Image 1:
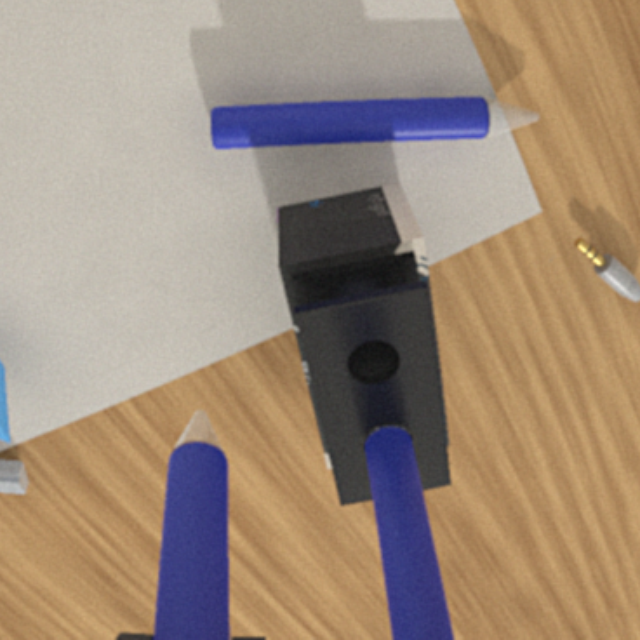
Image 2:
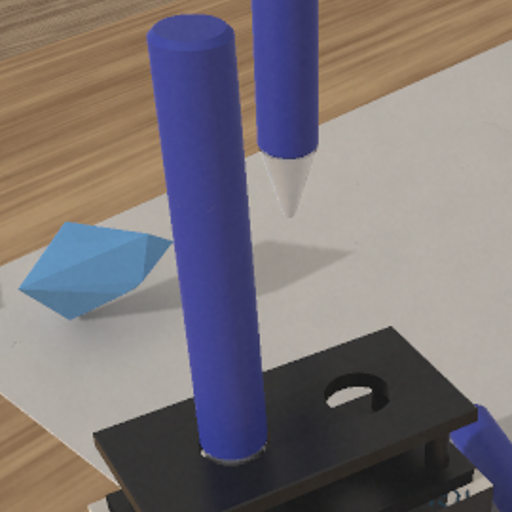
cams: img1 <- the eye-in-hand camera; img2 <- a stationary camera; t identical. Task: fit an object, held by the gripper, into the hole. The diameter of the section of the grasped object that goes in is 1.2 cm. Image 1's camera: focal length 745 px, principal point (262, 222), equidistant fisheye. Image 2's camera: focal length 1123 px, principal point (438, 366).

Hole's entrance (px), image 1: (373, 362)
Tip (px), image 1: (200, 413)
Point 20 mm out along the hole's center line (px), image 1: (383, 412)
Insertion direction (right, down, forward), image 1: [0.01, -0.40, 0.92]
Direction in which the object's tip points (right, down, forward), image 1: [-0.04, -0.39, 0.92]
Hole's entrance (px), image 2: (357, 393)
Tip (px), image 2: (289, 214)
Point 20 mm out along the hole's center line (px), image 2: (356, 310)
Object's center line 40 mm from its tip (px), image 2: (285, 37)
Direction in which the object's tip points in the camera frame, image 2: [-0.07, 0.76, 0.65]
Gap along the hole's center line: 17.9 mm
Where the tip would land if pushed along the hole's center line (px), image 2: (293, 284)
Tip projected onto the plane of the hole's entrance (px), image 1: (206, 368)
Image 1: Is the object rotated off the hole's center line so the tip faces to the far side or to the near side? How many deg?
Far side, 0.9°
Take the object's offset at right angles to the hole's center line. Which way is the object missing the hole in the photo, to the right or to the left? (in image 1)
It's missing it to the left.
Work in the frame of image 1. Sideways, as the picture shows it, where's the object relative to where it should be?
Too far left
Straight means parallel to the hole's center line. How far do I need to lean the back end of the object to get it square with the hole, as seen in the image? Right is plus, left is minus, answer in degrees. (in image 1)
-3.2°
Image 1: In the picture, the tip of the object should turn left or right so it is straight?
right
